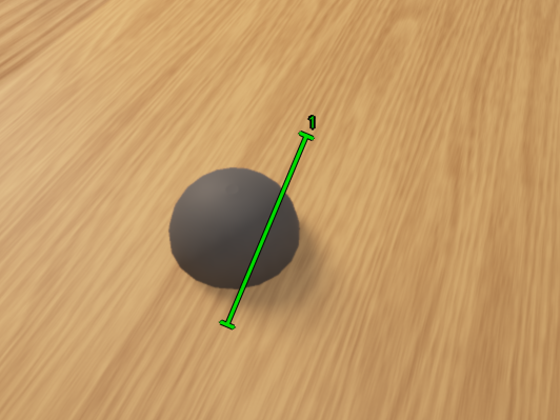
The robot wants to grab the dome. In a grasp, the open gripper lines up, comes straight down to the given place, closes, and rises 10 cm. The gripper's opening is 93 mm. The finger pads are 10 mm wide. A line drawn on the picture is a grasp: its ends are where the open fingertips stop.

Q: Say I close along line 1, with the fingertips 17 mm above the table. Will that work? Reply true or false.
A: false
